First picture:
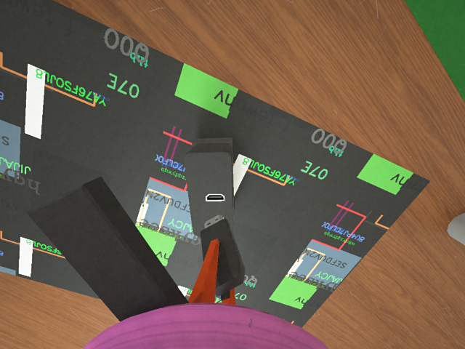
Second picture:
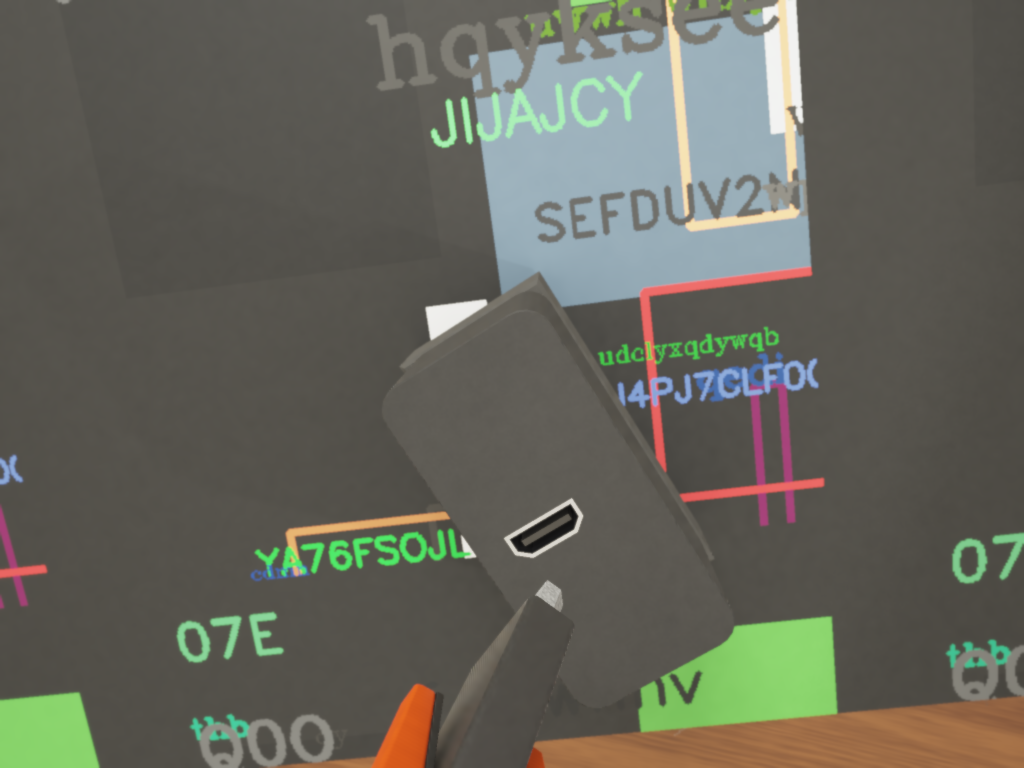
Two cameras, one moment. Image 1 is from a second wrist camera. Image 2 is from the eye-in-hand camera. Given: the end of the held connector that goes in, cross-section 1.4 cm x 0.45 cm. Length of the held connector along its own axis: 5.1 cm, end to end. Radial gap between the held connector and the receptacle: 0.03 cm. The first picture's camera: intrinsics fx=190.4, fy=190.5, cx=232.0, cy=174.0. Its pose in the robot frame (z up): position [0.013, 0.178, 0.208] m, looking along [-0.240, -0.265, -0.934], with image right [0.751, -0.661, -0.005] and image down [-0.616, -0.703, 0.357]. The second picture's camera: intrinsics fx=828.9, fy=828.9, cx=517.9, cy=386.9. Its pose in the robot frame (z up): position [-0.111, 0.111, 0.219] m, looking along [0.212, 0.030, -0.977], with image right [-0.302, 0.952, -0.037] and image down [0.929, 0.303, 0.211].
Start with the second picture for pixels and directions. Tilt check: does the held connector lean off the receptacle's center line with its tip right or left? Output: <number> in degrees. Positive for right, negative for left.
13
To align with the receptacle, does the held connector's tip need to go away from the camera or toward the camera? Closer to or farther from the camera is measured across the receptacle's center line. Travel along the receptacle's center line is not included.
toward
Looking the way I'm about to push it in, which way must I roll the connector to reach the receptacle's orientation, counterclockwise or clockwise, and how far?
Clockwise, 24°.
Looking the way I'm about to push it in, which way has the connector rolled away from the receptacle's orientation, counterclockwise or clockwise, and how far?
Counterclockwise, 24°.
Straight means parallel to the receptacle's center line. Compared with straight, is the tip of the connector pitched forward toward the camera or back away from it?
The tip is pitched forward toward the camera.
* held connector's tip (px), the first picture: x=213, y=220
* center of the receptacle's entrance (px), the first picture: x=215, y=197
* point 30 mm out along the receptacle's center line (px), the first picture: x=211, y=217
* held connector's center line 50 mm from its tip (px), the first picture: x=227, y=284
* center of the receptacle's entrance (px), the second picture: x=546, y=531
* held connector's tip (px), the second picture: x=535, y=616
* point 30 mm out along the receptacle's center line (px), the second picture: x=545, y=599
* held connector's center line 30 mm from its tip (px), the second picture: x=481, y=741
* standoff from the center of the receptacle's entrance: 33.9 mm
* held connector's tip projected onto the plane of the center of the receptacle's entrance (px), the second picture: x=538, y=536
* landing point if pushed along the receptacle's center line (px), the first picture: x=217, y=197
